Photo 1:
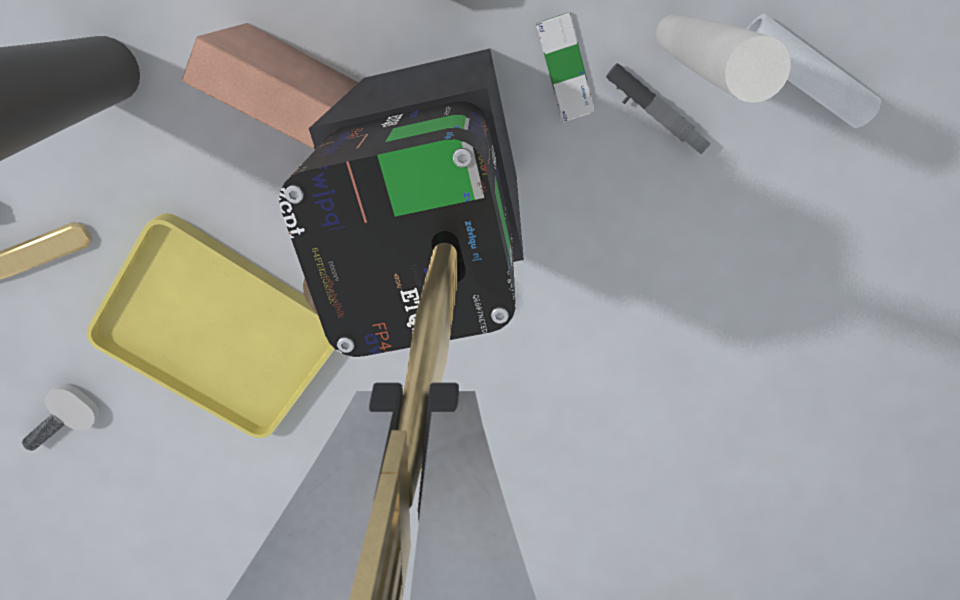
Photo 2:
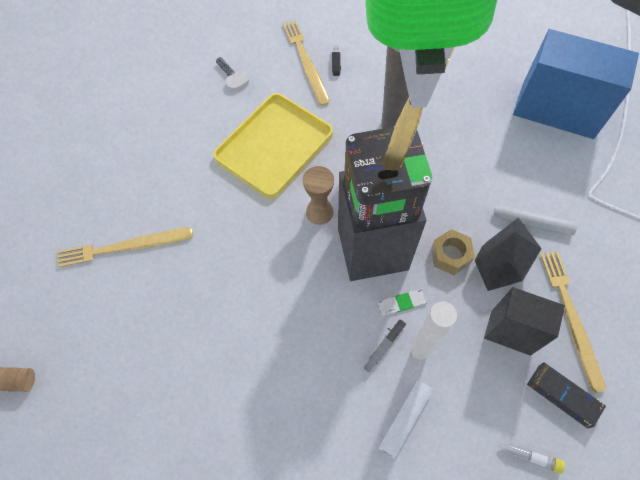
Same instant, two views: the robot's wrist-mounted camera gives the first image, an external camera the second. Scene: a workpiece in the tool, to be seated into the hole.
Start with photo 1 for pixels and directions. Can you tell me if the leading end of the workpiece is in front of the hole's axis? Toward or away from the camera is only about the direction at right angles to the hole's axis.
yes
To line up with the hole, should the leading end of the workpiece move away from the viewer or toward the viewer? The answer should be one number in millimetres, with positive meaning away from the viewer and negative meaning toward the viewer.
+1
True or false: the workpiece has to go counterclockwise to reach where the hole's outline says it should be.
True.
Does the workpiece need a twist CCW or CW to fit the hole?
It needs a 13° twist CCW.
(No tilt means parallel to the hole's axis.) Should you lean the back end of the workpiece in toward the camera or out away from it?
away
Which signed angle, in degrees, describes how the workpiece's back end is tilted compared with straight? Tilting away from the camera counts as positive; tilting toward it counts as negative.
-6°
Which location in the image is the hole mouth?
[448, 257]
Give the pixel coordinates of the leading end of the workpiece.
[445, 265]
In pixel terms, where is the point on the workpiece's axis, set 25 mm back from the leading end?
[439, 294]
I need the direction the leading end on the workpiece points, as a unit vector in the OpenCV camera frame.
[0.01, -0.33, 0.94]
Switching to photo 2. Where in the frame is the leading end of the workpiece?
[390, 168]
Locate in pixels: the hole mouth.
[388, 174]
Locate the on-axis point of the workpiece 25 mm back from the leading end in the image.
[397, 149]
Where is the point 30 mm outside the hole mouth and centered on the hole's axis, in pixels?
[392, 152]
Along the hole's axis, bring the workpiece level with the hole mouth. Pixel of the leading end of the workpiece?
[389, 173]
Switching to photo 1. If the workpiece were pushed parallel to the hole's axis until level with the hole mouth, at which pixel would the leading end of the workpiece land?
[447, 254]
